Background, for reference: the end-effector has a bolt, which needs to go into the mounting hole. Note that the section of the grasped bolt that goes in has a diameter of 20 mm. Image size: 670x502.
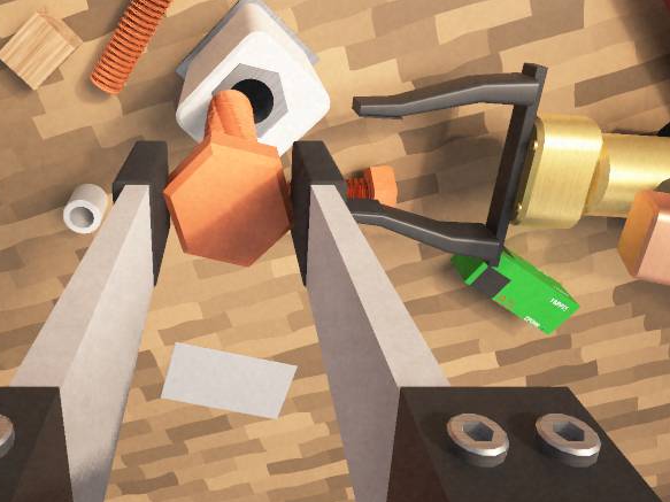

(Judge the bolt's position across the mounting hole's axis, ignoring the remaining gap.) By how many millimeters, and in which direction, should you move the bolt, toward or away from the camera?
3 mm toward the camera

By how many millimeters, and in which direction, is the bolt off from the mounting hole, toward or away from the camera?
3 mm away from the camera

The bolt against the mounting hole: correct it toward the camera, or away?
toward the camera

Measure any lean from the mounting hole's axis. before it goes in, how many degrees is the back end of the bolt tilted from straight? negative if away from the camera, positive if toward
+5°

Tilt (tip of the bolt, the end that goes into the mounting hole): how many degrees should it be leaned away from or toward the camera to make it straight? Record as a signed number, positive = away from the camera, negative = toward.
-5°

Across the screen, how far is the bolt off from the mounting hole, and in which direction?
9 mm to the left

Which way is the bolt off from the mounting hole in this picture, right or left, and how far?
Left, 9 mm
